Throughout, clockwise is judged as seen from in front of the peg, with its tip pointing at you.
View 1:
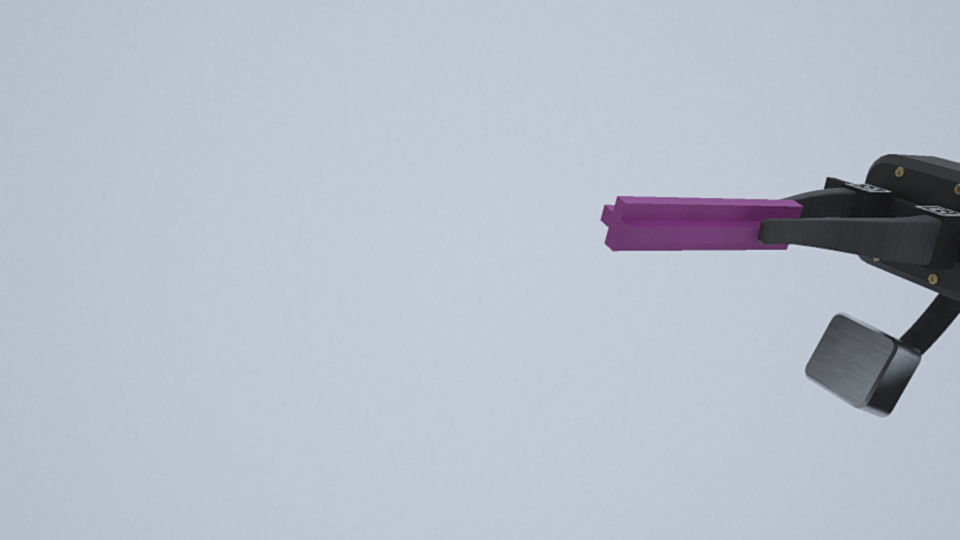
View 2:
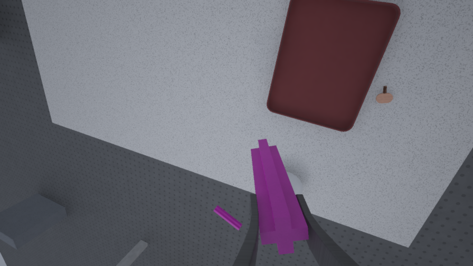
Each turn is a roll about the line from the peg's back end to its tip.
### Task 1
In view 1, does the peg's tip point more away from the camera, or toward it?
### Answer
toward

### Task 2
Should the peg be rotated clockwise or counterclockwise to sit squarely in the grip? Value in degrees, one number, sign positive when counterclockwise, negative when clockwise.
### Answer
10
